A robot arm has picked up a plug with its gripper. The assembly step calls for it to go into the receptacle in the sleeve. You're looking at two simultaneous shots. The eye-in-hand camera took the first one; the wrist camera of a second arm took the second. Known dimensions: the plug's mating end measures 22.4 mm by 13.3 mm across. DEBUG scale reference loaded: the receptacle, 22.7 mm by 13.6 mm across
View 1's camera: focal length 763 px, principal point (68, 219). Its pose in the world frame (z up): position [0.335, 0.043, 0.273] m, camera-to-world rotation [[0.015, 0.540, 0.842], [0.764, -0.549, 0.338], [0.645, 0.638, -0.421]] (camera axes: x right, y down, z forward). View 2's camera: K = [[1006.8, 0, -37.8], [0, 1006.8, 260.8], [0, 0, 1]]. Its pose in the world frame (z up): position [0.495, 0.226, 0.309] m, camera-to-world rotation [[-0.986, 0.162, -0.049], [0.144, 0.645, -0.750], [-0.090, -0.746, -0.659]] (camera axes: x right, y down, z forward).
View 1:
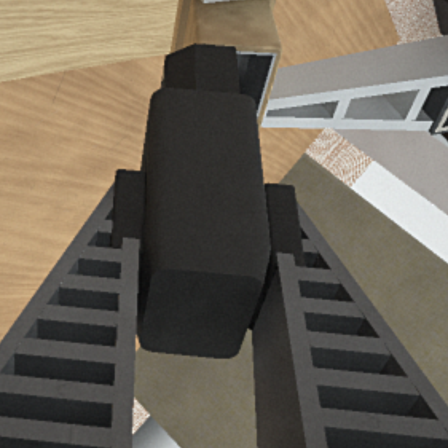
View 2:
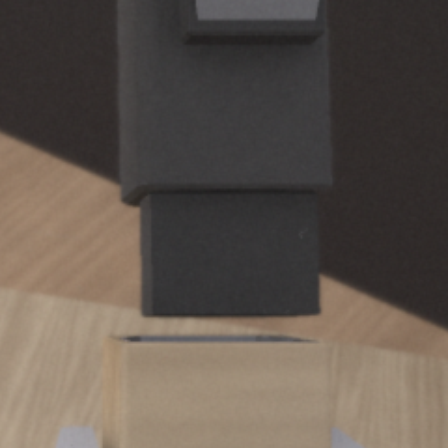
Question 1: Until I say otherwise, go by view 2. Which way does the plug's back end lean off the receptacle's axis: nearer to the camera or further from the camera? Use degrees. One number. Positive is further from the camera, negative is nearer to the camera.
4
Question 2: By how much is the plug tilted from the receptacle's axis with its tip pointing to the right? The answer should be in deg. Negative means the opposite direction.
1
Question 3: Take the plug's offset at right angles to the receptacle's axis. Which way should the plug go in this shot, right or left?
It should go left.
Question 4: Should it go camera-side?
Yes.
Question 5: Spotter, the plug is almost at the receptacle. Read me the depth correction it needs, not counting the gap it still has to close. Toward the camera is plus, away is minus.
+9.2 mm
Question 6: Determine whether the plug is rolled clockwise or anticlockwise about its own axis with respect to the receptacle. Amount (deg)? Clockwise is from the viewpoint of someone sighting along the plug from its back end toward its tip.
0°
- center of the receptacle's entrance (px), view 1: (228, 97)
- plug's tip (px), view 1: (193, 88)
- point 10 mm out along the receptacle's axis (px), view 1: (234, 129)
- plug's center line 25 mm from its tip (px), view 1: (194, 173)
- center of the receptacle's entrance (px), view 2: (210, 338)
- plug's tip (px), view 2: (223, 316)
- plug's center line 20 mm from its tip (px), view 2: (220, 174)
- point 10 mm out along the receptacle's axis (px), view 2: (209, 262)
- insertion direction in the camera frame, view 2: [0.00, 1.00, -0.02]
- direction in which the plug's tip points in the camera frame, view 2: [0.00, 1.00, -0.08]
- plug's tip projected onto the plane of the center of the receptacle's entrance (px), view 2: (223, 335)
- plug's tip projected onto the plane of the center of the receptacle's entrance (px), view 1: (192, 81)
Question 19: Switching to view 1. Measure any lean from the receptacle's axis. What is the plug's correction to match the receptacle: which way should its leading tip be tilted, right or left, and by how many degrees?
Left, 4 degrees
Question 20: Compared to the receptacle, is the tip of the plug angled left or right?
Right.
